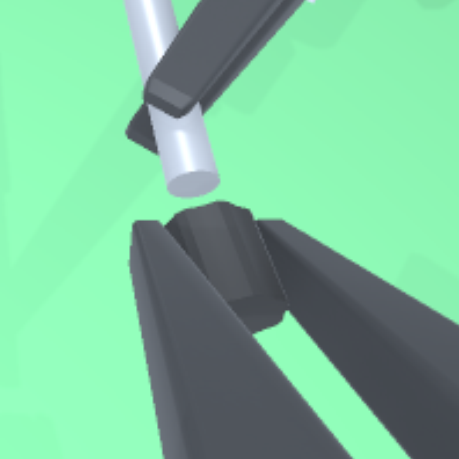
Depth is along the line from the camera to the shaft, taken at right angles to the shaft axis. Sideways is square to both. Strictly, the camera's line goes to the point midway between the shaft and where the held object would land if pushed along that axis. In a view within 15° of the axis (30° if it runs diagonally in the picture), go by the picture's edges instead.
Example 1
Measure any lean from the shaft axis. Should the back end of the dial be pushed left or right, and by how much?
Left, 5.1°
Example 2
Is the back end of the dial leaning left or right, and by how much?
Right, 5.1°
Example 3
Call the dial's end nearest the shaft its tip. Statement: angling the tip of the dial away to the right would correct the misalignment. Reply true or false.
true
